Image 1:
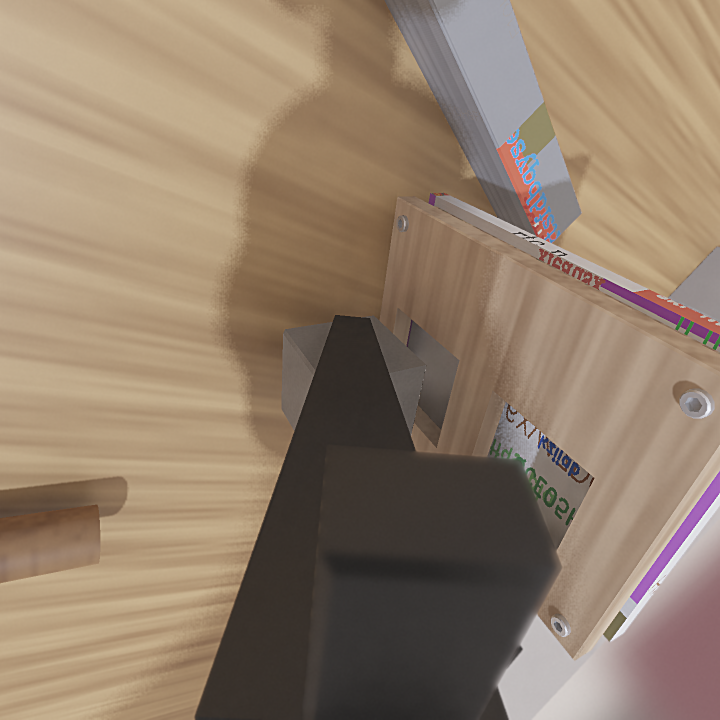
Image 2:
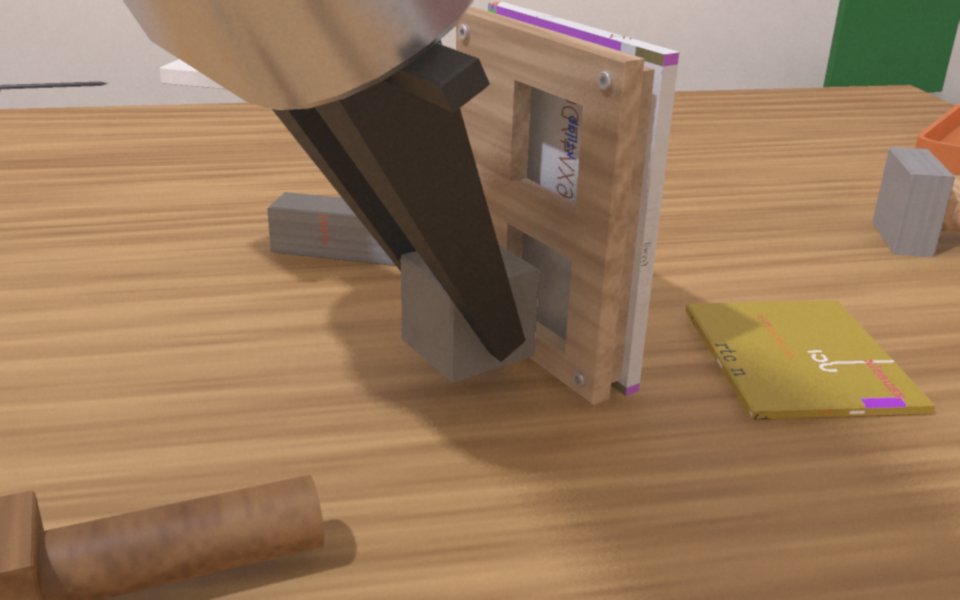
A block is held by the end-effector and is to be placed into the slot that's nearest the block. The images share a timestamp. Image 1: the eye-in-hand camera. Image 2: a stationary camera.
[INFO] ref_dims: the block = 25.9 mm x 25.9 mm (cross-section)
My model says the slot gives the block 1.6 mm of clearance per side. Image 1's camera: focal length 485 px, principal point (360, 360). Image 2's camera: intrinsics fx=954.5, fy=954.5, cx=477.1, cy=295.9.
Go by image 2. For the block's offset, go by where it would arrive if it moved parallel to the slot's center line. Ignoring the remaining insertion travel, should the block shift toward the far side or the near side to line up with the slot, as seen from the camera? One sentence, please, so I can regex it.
It should shift toward the near side.

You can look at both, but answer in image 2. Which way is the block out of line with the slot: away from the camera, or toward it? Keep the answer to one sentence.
It is out of line away from the camera.

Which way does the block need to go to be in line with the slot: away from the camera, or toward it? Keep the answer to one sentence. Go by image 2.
It needs to go toward the camera.
